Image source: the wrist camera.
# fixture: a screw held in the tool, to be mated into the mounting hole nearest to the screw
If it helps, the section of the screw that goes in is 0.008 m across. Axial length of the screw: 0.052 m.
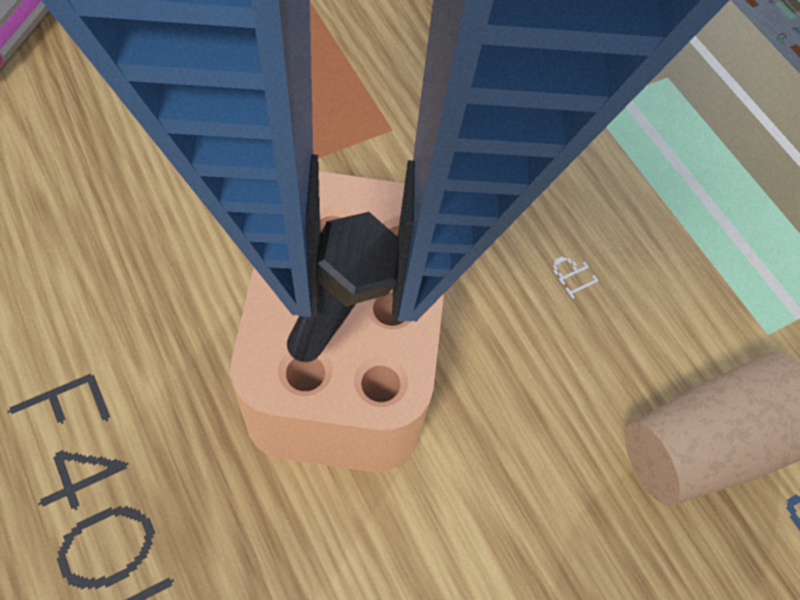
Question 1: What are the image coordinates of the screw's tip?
(304, 345)
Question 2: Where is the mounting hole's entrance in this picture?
(305, 370)
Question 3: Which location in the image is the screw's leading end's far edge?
(303, 327)
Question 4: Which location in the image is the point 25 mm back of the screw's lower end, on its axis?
(328, 306)
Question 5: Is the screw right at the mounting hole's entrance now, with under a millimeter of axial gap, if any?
No
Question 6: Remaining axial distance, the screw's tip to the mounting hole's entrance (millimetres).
11.5 mm
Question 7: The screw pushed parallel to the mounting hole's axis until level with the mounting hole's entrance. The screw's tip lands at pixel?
(306, 366)
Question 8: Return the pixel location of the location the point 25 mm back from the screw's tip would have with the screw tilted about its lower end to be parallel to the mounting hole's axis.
(299, 290)
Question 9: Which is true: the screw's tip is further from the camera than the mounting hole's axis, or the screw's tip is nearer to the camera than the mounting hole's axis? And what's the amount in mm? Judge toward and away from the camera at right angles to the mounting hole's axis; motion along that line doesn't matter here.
Further, 1.0 mm
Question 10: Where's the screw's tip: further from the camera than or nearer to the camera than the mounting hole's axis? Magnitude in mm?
Further, 1.0 mm
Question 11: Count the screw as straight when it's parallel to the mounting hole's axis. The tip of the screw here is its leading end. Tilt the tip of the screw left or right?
Right
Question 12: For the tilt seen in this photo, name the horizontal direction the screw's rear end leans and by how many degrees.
Right, 11°
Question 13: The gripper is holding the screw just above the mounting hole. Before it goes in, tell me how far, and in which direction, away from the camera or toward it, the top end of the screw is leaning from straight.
8 degrees, toward the camera
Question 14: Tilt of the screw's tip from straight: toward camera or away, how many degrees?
Away, 8°
